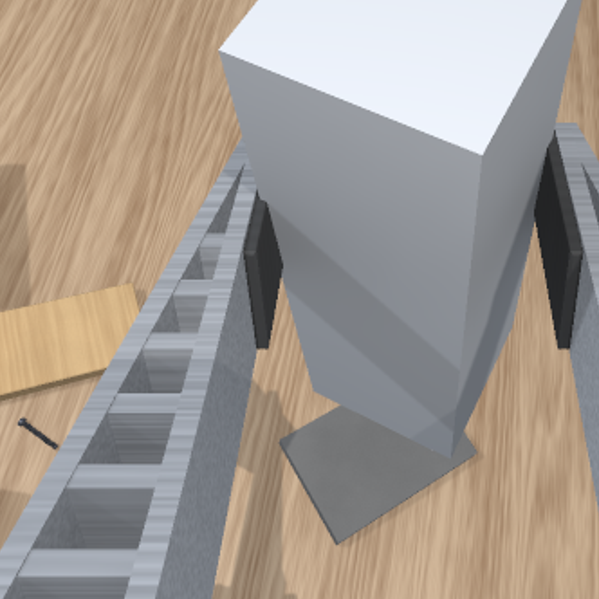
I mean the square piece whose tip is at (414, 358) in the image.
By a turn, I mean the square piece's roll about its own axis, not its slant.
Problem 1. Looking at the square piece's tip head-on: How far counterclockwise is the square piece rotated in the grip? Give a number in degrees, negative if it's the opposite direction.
+26
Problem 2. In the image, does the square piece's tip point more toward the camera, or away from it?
away
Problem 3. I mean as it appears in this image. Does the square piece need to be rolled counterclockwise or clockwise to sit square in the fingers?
counterclockwise
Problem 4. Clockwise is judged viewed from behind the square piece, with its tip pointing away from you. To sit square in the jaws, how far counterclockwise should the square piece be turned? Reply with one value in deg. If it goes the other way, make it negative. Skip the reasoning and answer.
+26
